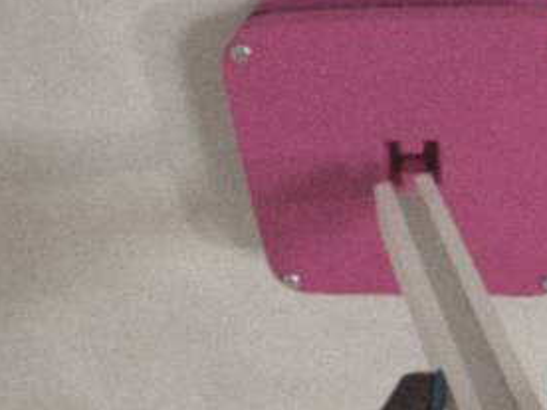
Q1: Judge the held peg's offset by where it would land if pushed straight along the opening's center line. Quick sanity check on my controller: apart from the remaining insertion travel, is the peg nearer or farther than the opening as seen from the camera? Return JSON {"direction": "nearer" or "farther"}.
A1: {"direction": "farther"}
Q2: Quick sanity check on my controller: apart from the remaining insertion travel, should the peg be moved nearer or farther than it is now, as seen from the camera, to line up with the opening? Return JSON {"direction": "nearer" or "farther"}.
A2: {"direction": "nearer"}
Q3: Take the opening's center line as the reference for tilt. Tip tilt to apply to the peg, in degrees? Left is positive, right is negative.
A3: -19°
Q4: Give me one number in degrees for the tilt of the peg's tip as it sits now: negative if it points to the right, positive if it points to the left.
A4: +19°
